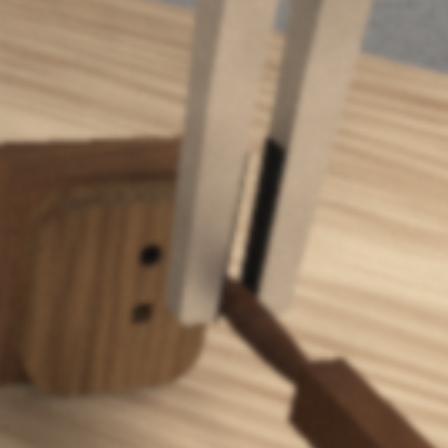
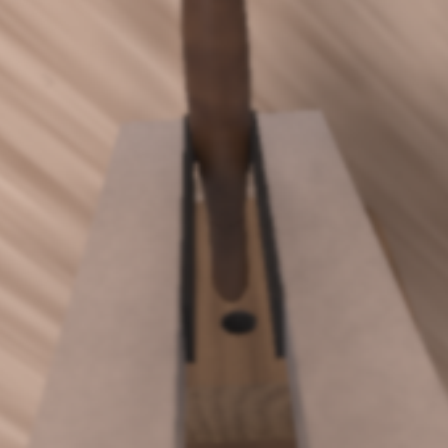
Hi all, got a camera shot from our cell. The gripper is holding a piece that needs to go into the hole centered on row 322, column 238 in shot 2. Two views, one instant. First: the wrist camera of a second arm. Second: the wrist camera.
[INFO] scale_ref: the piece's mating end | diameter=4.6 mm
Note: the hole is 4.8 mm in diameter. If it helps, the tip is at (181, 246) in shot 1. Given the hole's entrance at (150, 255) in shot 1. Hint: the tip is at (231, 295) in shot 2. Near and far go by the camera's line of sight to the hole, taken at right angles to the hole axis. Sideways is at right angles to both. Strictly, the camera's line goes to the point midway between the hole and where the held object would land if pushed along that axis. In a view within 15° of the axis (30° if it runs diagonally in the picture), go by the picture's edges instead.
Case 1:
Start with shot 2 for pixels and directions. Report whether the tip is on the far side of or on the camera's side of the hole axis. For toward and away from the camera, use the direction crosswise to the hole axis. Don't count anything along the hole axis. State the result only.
camera's side
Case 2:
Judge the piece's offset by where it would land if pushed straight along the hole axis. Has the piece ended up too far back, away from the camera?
No
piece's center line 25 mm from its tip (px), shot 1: (241, 309)
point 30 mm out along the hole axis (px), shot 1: (217, 329)
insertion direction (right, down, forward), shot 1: [-0.37, -0.47, 0.80]
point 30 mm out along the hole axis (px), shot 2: (227, 126)
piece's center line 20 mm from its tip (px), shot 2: (222, 152)
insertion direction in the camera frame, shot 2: [0.08, 0.89, 0.46]
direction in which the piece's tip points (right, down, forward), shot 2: [0.08, 0.89, 0.45]
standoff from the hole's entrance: 10.4 mm
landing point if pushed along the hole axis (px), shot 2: (235, 360)
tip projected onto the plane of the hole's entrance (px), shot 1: (159, 222)
